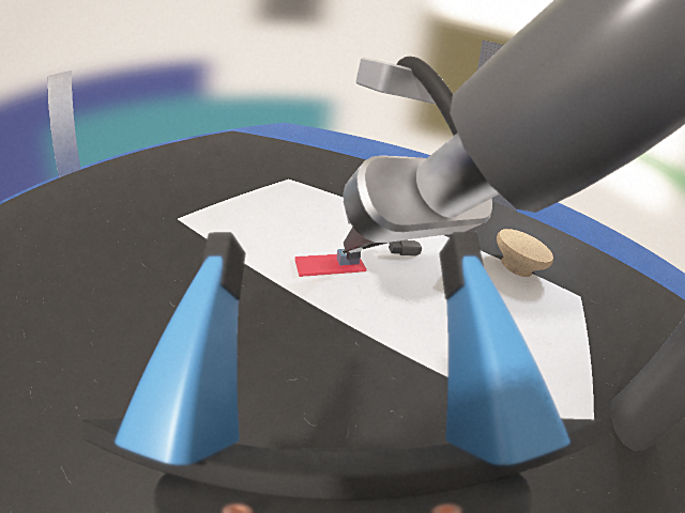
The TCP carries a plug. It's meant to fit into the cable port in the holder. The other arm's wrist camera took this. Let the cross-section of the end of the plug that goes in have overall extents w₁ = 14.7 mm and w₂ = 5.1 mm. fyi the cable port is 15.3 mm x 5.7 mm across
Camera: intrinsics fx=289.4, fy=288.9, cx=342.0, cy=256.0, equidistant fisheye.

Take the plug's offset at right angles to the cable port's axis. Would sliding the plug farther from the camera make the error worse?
No

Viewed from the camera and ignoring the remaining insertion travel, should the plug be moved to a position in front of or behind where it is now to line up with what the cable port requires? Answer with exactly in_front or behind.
behind

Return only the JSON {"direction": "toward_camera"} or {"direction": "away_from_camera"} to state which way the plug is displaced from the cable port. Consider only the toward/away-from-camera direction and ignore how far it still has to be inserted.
{"direction": "toward_camera"}

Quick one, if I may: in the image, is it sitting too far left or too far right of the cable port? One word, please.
right

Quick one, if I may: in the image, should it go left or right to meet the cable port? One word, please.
left
